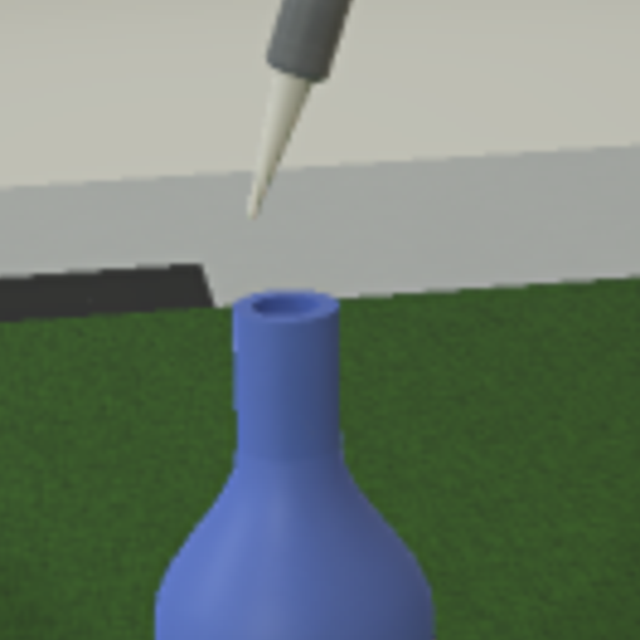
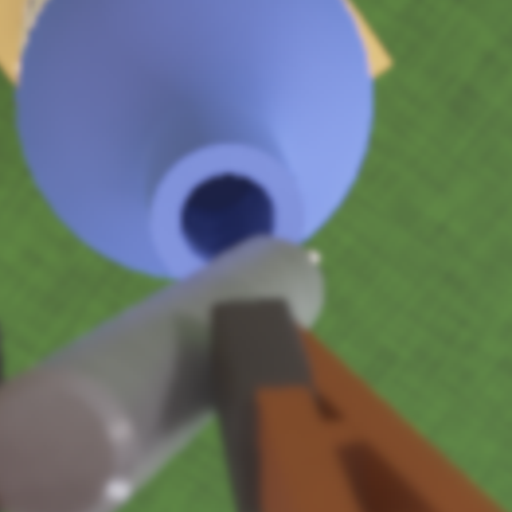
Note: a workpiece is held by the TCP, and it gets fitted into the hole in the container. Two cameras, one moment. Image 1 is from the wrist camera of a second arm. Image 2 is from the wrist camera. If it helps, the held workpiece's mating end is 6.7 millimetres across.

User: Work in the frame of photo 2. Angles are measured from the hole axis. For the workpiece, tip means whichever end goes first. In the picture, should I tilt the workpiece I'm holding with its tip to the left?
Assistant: Yes
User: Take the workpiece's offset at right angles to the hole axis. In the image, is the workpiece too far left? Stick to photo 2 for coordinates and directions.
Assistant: No
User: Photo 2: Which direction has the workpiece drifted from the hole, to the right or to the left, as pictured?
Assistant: It has drifted to the right.
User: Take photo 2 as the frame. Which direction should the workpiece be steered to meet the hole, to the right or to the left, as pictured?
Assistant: It should be steered to the left.
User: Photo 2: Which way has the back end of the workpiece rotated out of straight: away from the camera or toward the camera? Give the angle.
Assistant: Toward the camera, 15°
